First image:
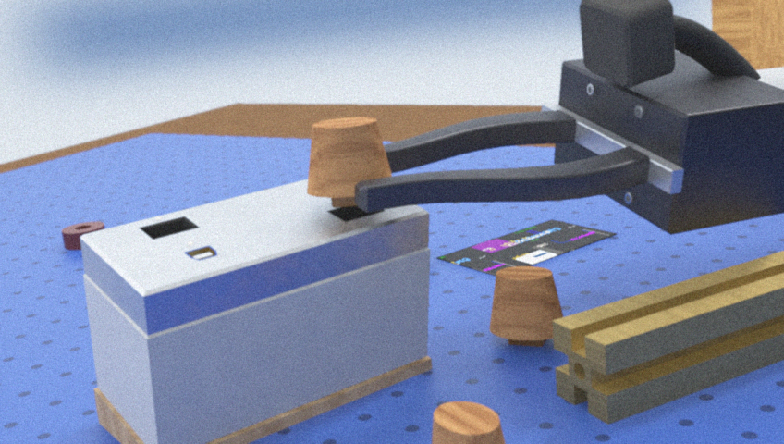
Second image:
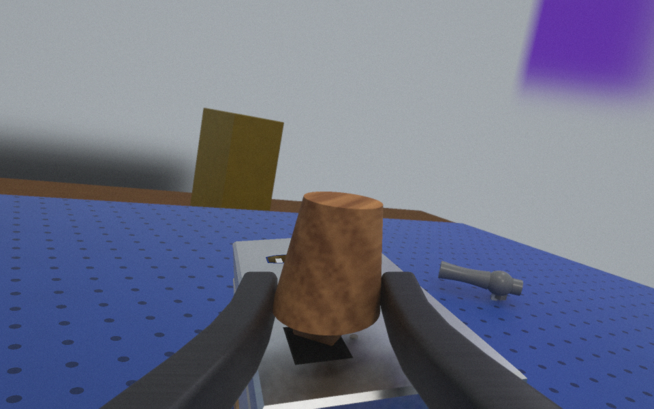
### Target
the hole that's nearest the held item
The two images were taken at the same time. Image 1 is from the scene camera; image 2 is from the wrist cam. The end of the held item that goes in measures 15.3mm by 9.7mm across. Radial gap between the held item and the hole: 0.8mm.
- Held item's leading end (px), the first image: (352, 202)

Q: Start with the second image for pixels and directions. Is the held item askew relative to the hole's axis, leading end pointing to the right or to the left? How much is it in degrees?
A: Left, 8°

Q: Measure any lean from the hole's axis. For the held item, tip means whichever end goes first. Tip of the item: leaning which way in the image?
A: Left

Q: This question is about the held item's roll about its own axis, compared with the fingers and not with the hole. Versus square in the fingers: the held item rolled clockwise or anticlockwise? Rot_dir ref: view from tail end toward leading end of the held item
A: Clockwise
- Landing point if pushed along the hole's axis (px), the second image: (324, 339)
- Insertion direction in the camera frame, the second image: [0.00, 0.98, 0.20]

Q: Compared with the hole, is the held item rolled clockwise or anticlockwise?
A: Clockwise

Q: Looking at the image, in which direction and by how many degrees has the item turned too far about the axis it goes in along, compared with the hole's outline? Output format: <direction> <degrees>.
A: clockwise 34
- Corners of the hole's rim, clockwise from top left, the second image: (286, 328), (330, 323), (348, 356), (298, 362)
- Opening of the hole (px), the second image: (315, 341)
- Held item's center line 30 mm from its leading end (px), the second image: (343, 204)

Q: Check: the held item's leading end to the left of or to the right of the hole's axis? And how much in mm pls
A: Right, 2 mm

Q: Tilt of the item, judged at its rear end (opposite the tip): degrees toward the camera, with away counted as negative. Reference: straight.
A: -2°
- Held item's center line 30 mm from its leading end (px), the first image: (344, 125)
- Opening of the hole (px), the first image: (356, 211)
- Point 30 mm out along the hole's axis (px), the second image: (315, 217)
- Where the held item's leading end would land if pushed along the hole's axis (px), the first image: (352, 209)
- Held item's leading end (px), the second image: (324, 328)

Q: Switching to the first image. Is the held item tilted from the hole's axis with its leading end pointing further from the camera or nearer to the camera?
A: Nearer

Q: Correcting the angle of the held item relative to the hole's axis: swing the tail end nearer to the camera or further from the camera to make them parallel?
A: Nearer
